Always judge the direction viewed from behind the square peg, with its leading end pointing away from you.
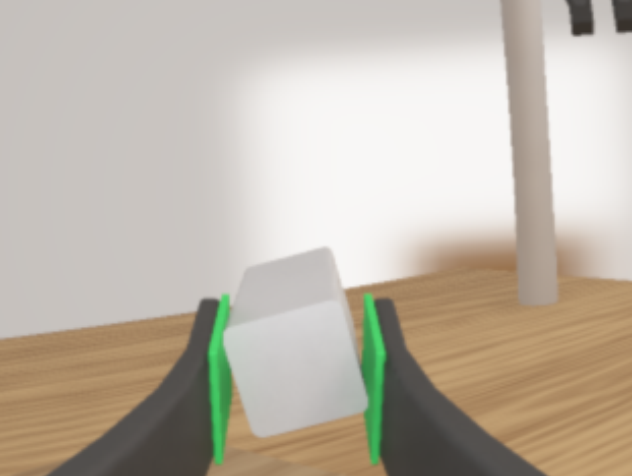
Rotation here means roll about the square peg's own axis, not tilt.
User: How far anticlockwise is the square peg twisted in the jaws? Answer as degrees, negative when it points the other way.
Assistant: +15.9
